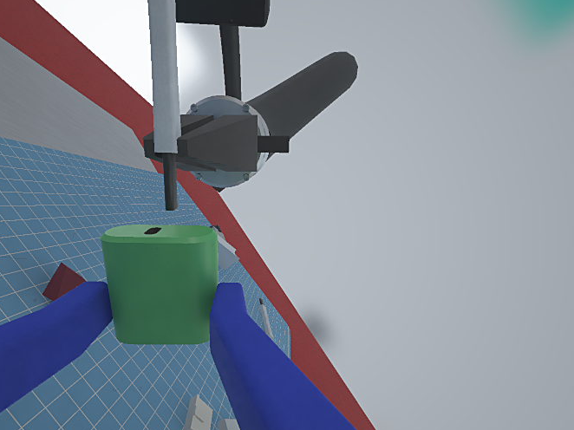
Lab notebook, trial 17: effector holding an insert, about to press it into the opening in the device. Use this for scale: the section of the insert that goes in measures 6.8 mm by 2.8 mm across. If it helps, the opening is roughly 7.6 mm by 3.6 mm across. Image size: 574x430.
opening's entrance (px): x=153, y=230
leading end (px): x=171, y=209
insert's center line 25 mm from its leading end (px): x=167, y=126
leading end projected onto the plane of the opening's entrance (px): x=172, y=224
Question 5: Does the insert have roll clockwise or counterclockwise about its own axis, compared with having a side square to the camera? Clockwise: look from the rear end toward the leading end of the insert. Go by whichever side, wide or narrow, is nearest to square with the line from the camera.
clockwise
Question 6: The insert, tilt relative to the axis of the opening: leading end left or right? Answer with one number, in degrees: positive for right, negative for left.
-1
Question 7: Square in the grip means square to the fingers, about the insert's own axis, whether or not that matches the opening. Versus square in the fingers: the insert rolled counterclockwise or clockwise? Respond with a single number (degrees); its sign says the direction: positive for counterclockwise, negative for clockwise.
3
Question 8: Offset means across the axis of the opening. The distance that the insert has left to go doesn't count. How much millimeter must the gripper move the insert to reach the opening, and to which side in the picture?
6.1 mm to the left
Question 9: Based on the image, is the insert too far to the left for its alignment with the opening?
No
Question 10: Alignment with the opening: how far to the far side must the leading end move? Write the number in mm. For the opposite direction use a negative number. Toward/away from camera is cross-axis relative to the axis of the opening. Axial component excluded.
-5.8
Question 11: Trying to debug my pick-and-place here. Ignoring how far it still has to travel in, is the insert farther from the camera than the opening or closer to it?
Farther
